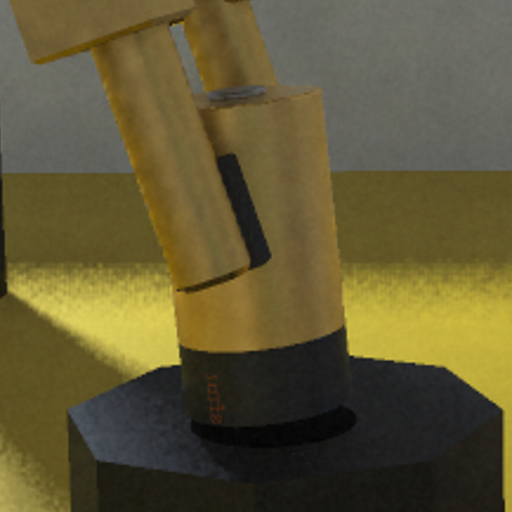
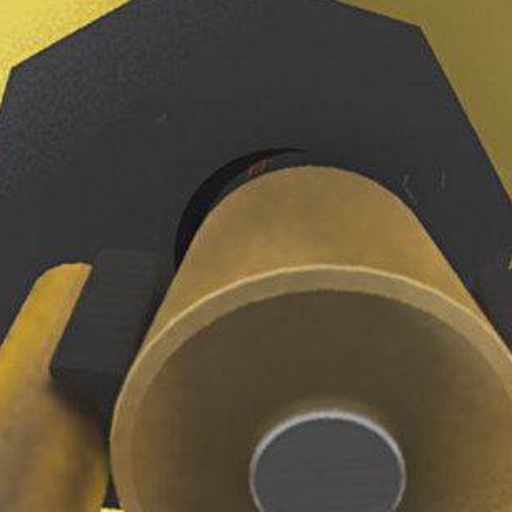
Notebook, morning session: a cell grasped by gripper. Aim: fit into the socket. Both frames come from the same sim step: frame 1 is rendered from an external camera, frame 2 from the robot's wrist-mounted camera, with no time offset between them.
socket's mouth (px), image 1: [273, 421]
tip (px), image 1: [269, 403]
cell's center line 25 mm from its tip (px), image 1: [256, 278]
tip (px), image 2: [309, 263]
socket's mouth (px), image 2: [284, 258]
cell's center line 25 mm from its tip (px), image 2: [314, 319]
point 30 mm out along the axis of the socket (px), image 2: [282, 304]
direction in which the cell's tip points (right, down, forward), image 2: [-0.10, -0.07, 0.99]
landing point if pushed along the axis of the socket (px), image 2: [308, 257]
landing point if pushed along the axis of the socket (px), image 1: [270, 427]
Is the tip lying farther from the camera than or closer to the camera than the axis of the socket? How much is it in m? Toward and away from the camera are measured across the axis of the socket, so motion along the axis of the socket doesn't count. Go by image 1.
0.0037 m closer
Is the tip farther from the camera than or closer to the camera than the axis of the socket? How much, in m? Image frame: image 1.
0.0037 m closer
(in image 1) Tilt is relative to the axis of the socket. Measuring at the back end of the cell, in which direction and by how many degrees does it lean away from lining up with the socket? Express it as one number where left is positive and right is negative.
+5°
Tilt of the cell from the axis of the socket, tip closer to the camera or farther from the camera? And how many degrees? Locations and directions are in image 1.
1 degree closer
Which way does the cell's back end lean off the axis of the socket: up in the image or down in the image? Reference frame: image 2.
down
